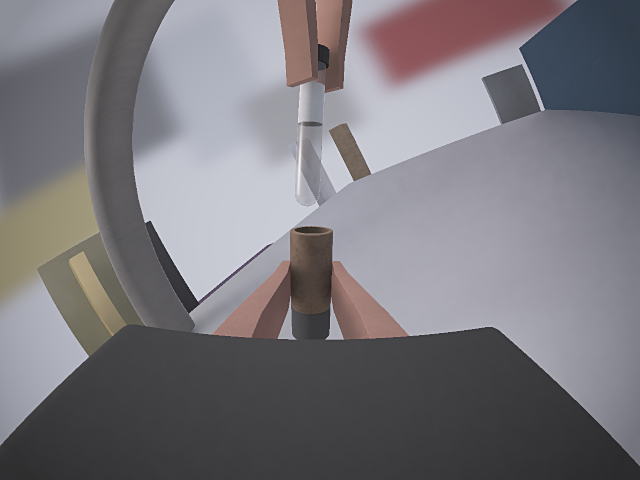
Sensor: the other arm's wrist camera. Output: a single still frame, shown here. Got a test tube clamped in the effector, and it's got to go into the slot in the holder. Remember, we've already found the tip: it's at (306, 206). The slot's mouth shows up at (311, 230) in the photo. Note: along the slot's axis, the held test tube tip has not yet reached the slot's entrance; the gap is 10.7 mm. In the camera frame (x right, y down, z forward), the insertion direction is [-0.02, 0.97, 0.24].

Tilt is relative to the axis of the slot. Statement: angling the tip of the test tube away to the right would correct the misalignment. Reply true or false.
true

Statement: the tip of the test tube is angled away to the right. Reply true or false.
false

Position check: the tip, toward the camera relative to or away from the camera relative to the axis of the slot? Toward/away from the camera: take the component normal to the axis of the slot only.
Away

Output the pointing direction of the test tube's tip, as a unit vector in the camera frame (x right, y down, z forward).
[-0.05, 0.98, 0.21]

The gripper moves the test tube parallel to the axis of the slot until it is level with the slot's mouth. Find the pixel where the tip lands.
(306, 225)

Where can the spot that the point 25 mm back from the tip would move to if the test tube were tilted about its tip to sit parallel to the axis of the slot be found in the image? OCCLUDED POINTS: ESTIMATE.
(307, 160)

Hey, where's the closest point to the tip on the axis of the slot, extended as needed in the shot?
(311, 209)
